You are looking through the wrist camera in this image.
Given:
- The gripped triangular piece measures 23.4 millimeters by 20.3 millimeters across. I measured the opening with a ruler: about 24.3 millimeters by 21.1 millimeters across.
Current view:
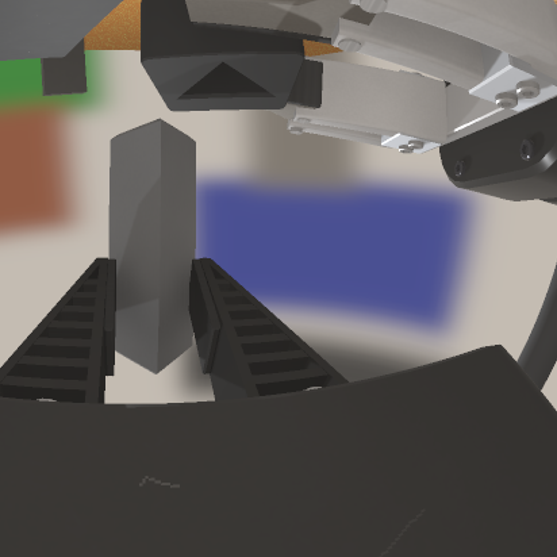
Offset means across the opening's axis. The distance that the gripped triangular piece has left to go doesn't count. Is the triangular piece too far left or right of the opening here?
left
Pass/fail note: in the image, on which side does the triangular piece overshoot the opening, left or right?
Left
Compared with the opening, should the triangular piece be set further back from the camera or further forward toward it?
Further forward
